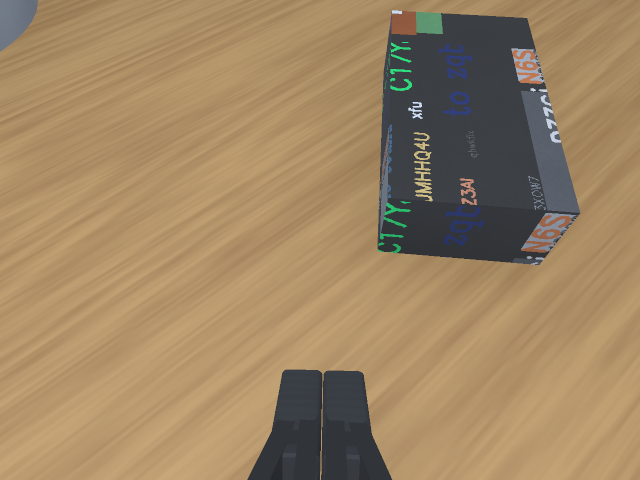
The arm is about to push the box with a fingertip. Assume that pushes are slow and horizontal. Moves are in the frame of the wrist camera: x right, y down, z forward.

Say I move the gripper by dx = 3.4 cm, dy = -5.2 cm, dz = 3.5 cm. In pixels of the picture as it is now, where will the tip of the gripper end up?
(430, 182)

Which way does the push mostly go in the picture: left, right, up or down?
up

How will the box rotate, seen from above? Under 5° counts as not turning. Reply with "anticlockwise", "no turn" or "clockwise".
no turn

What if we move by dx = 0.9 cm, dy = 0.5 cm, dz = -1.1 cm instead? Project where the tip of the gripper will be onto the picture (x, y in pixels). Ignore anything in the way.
(367, 429)
